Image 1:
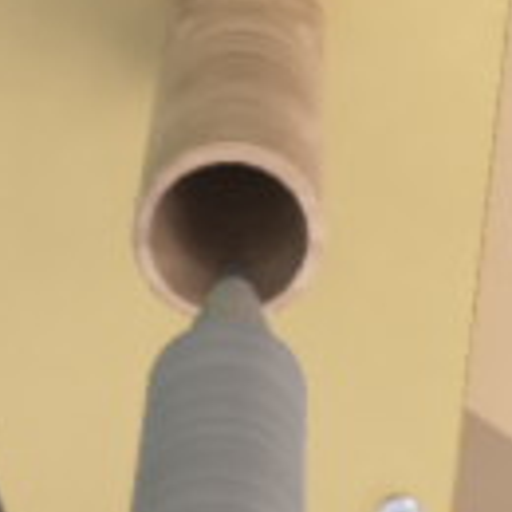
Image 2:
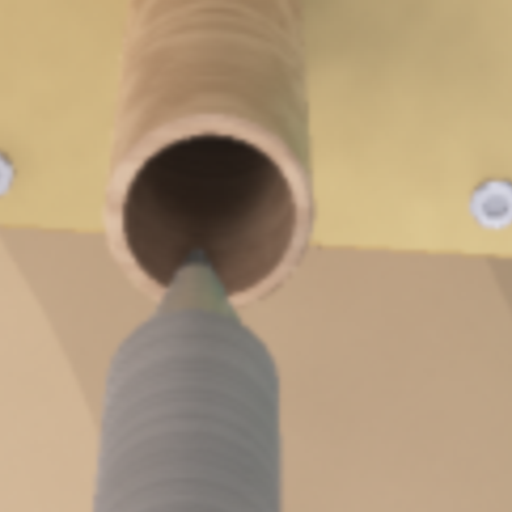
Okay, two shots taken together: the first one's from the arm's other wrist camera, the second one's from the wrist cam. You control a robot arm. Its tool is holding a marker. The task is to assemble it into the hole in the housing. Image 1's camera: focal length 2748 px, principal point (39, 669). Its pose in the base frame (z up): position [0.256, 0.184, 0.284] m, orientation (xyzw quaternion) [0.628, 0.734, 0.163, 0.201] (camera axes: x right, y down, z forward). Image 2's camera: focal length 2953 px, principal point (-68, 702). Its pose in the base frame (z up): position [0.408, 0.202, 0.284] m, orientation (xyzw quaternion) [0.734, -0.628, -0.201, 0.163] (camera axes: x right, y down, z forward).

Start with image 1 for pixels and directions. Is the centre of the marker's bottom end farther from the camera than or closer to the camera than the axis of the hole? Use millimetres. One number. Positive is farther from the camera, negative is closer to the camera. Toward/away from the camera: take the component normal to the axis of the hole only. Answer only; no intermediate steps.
-0.2

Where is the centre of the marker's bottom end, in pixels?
(235, 269)

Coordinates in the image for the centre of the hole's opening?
(228, 238)

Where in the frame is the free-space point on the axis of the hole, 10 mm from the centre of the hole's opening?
(224, 285)

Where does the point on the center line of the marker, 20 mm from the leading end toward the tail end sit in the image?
(227, 374)

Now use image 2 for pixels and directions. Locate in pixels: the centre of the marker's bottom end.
(197, 255)

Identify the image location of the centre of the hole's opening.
(208, 217)

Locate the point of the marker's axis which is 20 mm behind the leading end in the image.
(193, 368)

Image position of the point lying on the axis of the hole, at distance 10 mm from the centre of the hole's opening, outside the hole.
(207, 268)

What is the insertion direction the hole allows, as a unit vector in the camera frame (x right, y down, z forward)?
[0.09, -0.49, 0.87]

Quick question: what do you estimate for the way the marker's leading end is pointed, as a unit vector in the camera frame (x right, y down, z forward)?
[0.09, -0.49, 0.87]

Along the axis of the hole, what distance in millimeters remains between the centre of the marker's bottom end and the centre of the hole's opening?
7.2 mm

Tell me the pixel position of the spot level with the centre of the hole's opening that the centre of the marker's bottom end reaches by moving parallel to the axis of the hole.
(198, 220)

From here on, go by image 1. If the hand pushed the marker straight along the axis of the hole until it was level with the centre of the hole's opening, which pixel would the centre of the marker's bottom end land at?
(237, 235)

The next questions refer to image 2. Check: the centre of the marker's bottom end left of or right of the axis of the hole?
Left
